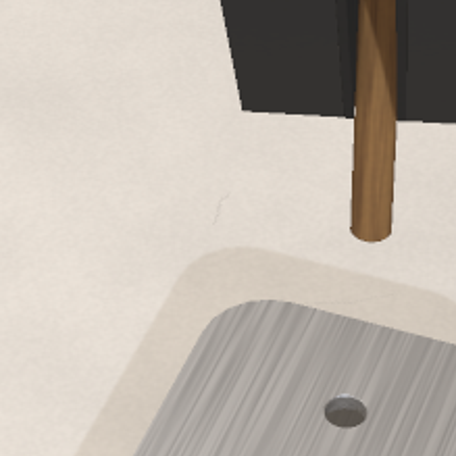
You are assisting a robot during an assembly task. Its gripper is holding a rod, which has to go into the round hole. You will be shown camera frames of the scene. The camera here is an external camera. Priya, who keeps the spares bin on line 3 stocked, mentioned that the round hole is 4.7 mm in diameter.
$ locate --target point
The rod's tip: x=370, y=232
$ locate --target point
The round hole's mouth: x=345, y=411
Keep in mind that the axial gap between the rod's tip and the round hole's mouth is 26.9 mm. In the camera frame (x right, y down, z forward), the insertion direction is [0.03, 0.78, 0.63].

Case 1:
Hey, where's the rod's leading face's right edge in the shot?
x=391, y=233
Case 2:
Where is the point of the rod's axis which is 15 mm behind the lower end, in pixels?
x=376, y=106
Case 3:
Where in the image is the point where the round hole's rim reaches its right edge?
x=366, y=412
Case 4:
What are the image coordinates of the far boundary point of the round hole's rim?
x=346, y=395
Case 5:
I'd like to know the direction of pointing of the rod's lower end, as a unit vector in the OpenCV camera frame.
[0.01, 0.86, 0.50]
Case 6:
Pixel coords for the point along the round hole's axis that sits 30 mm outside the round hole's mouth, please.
x=350, y=209
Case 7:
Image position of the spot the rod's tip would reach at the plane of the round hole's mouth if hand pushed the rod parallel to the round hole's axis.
x=365, y=411
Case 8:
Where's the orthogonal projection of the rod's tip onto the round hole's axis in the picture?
x=349, y=231
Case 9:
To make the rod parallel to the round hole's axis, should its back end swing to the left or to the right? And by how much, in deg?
Left, 0.7°
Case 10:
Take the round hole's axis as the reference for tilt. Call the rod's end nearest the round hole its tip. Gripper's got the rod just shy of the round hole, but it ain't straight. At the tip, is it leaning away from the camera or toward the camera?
Toward
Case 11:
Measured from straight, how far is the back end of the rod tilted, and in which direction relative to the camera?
8.8°, away from the camera
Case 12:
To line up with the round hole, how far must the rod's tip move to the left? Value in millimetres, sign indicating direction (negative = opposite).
2.2
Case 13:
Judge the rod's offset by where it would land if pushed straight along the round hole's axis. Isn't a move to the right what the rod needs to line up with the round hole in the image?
No
